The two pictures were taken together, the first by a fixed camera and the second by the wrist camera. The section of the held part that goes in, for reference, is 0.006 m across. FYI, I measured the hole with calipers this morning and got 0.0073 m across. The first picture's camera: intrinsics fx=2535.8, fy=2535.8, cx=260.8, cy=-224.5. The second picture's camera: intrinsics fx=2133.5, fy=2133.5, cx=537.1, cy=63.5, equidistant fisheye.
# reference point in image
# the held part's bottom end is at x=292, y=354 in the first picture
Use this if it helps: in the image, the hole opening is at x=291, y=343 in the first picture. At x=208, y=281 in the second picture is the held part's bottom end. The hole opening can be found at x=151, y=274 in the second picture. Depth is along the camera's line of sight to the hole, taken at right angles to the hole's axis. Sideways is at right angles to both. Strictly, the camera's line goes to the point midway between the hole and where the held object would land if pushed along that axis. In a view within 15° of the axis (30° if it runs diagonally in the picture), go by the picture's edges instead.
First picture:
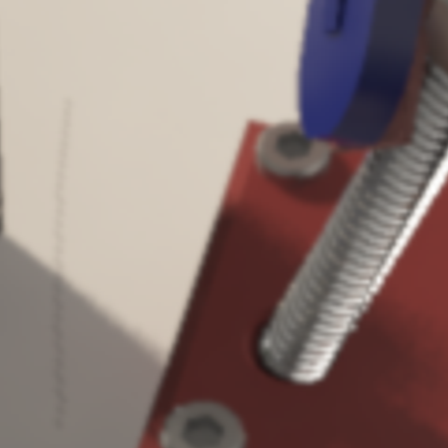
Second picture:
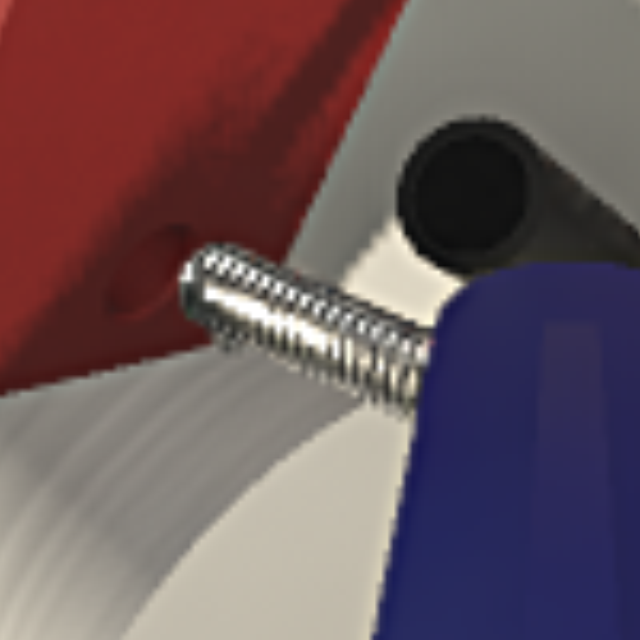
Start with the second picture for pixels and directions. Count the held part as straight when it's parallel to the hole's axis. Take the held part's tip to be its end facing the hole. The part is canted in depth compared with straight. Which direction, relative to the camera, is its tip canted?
Away from the camera

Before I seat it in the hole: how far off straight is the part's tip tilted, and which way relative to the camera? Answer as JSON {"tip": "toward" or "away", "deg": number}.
{"tip": "away", "deg": 15}

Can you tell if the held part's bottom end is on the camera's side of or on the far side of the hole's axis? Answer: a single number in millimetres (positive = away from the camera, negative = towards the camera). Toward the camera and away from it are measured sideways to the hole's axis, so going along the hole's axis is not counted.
+2

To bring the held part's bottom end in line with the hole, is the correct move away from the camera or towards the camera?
towards

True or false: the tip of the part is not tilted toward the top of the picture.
True

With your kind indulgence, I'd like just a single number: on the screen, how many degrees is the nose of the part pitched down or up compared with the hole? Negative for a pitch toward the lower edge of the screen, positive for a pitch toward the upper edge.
-11°

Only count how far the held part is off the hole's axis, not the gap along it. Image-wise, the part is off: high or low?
High

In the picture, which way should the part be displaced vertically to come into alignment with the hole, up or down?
Down
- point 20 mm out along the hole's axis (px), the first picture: x=300, y=189
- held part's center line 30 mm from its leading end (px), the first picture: x=434, y=116
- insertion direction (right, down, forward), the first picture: [-0.03, 0.76, 0.65]
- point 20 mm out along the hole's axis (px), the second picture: x=364, y=454
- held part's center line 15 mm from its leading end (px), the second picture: x=369, y=353
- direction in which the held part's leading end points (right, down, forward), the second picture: [-0.77, -0.24, 0.59]
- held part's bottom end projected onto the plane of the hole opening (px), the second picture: x=183, y=260
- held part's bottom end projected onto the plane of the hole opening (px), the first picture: x=291, y=373

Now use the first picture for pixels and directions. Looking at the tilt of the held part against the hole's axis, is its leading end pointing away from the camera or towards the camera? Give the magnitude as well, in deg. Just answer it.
towards, 4°

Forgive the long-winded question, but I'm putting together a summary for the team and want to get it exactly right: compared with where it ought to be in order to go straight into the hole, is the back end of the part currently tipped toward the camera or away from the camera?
Away

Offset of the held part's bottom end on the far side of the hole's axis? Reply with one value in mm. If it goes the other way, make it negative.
-3

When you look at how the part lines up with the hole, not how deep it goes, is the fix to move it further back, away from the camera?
Yes
